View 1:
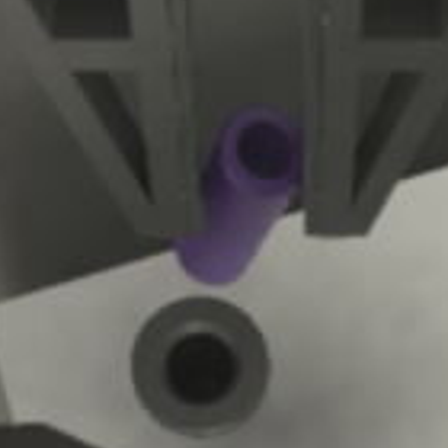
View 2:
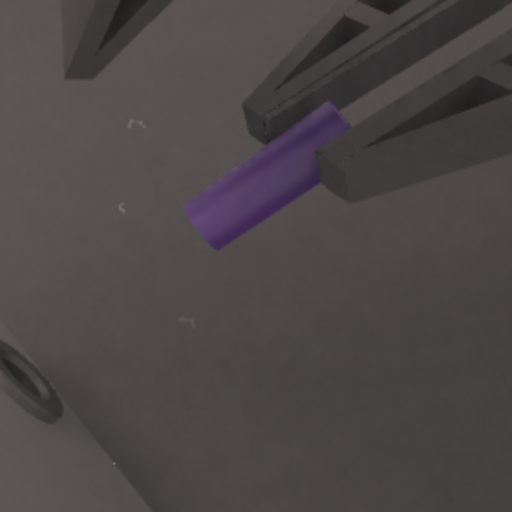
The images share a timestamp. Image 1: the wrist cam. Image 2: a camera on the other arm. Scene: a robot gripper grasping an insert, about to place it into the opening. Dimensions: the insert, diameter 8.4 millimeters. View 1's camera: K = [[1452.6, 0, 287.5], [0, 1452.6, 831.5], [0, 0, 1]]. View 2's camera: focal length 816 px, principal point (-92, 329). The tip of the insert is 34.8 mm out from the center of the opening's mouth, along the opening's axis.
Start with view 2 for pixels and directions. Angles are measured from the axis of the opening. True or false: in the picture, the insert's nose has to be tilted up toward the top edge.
False
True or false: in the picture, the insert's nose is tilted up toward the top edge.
True
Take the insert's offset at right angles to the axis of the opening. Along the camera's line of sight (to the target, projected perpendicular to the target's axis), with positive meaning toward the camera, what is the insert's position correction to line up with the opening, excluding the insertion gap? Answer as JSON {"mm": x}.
{"mm": -2.1}
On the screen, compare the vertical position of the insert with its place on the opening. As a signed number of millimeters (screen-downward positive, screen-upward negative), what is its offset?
+2.8 mm
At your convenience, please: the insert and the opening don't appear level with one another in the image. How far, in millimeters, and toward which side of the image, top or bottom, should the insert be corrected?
Toward the top, 2.8 mm
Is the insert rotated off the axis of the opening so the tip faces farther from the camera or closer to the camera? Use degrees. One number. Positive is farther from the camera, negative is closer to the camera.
11
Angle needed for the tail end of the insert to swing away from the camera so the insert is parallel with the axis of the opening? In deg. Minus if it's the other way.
11
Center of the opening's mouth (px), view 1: (199, 363)
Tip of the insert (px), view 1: (213, 246)
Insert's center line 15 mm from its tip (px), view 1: (245, 185)
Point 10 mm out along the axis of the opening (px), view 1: (194, 335)
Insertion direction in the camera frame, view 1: [0.00, 0.02, 1.00]
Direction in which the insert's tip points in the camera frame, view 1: [-0.26, -0.01, 0.97]
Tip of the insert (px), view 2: (201, 226)
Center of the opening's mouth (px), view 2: (24, 374)
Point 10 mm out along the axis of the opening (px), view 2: (68, 330)
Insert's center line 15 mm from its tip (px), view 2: (297, 161)
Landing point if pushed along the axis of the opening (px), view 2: (34, 389)
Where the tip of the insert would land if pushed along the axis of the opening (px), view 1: (227, 360)
